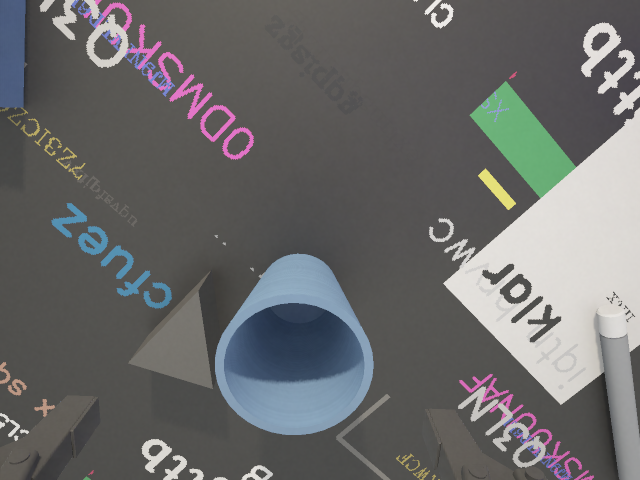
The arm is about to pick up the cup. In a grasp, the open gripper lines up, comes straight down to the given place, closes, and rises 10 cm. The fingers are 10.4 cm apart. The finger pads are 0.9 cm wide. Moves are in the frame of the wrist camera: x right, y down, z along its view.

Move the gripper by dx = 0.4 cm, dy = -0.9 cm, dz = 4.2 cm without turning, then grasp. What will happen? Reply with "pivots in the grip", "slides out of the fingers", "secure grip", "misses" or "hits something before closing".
secure grip

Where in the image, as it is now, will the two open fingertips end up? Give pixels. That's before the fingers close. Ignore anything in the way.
(159, 348) and (410, 358)

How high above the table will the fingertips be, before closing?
6.8 cm

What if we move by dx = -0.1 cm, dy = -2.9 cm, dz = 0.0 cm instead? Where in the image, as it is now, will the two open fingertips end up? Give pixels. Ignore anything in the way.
(96, 319) and (419, 333)

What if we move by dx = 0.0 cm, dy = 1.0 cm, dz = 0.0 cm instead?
(99, 440) and (423, 451)
